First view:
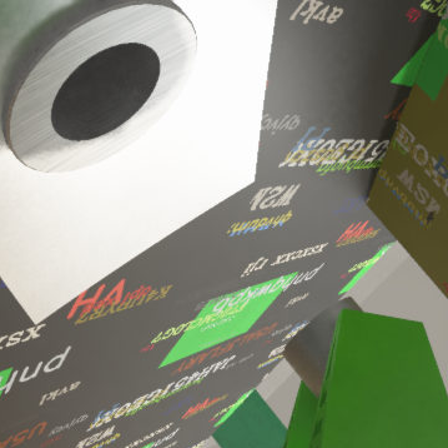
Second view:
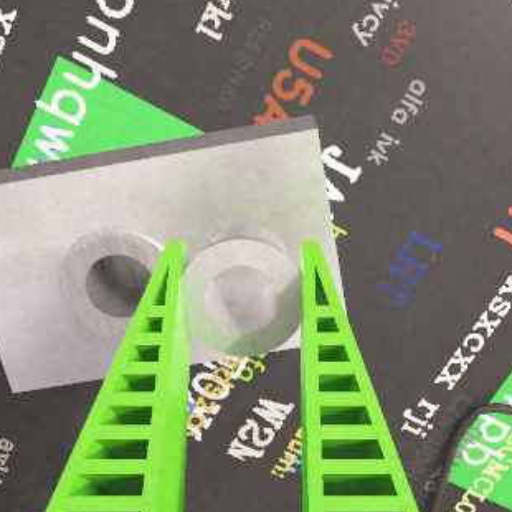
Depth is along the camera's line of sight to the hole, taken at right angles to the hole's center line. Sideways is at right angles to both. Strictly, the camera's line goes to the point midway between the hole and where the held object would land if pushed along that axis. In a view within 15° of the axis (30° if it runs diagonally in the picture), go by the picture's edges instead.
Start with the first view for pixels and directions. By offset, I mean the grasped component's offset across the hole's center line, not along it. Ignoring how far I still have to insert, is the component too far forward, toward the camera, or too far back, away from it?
It's too far back.

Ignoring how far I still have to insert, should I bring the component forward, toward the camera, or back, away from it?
I should bring it forward.

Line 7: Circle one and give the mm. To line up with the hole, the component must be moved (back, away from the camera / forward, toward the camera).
Forward, toward the camera, 41.5 mm

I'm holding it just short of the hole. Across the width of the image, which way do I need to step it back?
To the left.

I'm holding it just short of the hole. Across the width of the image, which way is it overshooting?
To the right.

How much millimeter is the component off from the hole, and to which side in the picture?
3.4 mm to the right
